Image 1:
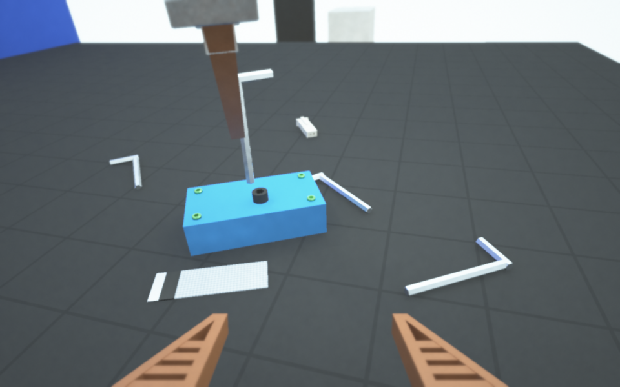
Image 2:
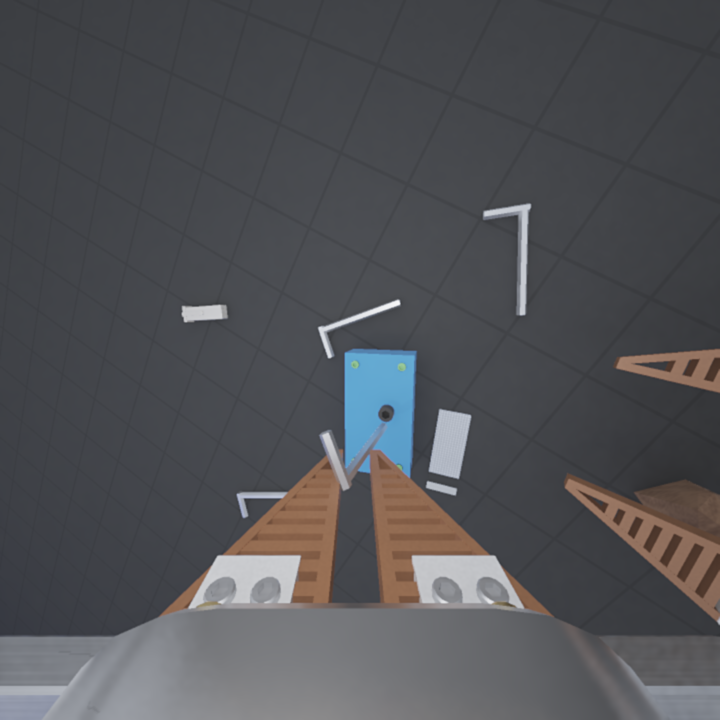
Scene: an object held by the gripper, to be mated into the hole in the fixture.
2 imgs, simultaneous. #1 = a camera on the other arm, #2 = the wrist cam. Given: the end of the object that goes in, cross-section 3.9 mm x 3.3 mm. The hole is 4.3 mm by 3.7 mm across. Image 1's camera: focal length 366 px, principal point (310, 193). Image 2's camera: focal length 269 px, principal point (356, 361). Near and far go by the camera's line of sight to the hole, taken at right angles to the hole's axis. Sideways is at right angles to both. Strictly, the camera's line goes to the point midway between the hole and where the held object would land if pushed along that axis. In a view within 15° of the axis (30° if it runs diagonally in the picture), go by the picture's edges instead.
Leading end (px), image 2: (383, 426)
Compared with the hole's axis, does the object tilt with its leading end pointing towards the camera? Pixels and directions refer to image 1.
Yes
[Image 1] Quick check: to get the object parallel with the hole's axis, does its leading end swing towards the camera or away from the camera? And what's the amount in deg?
Away, 5 deg
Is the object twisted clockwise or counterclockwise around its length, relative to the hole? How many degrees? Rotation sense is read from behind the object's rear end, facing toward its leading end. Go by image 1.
Can't tell exactly from this view: somewhere between 3 deg counterclockwise and 32 deg counterclockwise. A closer look or another angle would help.
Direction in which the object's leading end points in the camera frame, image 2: [0.36, -0.15, 0.92]
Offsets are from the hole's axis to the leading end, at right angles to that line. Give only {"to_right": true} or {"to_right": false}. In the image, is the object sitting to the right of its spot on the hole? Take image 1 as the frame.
{"to_right": false}
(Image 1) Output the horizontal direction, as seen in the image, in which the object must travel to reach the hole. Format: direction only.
right
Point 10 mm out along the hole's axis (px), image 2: (381, 423)
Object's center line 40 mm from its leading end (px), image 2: (349, 472)
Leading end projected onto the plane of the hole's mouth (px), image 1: (252, 192)
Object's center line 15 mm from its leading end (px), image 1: (246, 150)
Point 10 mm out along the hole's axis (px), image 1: (257, 171)
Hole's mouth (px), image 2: (385, 414)
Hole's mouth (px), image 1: (259, 191)
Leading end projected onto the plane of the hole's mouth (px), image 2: (385, 421)
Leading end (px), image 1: (250, 182)
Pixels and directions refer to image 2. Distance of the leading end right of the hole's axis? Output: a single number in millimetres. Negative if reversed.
+1.4
